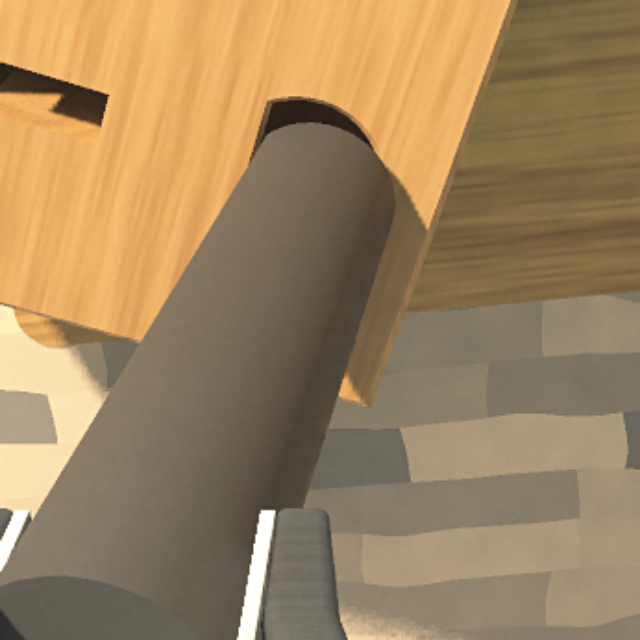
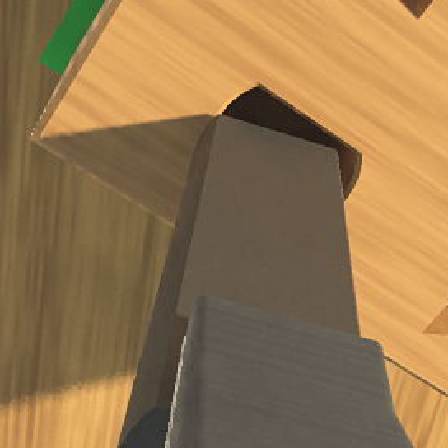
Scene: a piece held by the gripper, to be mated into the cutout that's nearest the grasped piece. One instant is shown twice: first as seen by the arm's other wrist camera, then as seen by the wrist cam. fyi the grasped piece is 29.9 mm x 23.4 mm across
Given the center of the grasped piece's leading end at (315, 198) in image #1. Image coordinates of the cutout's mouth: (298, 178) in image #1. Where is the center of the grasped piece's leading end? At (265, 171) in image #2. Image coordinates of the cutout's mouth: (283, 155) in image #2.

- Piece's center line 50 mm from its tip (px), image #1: (252, 334)
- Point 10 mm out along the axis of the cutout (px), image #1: (293, 200)
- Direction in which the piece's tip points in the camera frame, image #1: [0.12, -0.40, 0.91]
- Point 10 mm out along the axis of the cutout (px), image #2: (282, 175)
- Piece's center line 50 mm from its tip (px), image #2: (260, 261)
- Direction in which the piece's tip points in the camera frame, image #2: [0.00, -0.48, 0.88]
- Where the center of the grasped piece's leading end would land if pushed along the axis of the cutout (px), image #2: (266, 166)
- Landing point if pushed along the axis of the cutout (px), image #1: (316, 192)

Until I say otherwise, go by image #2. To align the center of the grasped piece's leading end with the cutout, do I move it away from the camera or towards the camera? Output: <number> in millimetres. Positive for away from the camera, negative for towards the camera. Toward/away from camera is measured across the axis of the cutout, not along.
-2.5

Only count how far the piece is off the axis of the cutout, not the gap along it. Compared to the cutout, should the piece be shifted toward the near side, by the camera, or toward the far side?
Toward the near side, 2.5 mm.

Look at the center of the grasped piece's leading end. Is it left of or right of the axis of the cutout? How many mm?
Left, 3.4 mm

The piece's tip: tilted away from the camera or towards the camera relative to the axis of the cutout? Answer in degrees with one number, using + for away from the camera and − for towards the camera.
7

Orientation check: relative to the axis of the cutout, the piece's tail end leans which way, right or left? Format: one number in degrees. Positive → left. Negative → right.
-1

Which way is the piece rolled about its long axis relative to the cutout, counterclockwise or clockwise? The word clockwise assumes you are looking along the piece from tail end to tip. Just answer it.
Counterclockwise

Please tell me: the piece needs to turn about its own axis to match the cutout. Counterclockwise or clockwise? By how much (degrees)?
Clockwise, 18°
